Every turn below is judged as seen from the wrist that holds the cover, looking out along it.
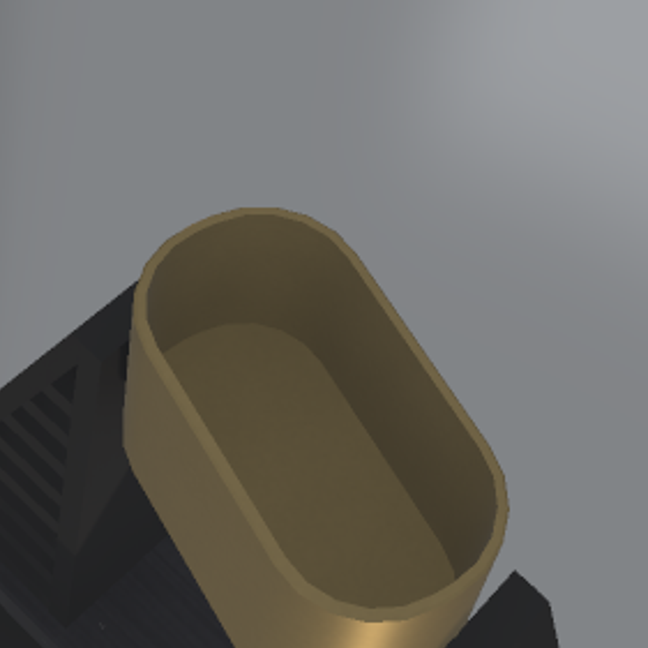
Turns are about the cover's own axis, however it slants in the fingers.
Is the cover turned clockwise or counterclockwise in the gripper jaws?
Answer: Counterclockwise

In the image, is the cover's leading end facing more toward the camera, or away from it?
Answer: Toward
